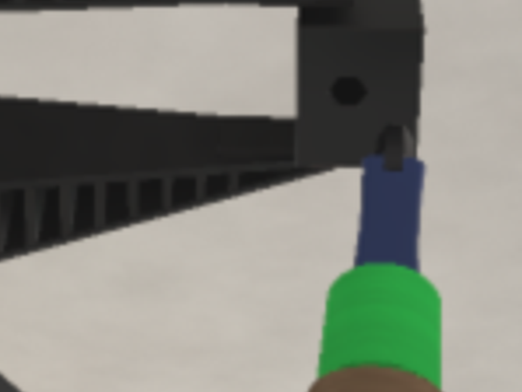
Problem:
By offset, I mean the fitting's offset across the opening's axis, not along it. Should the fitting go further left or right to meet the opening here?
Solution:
left

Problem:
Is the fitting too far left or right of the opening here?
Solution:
right

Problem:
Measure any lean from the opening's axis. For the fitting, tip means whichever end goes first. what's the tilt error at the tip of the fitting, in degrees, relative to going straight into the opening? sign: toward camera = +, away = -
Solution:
+3°

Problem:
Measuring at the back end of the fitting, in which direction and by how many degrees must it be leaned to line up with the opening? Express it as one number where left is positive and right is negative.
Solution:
-5°

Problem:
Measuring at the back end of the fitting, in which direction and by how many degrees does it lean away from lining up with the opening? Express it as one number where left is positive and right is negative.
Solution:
+5°

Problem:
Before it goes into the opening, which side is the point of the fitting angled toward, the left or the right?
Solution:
It's angled toward the right.
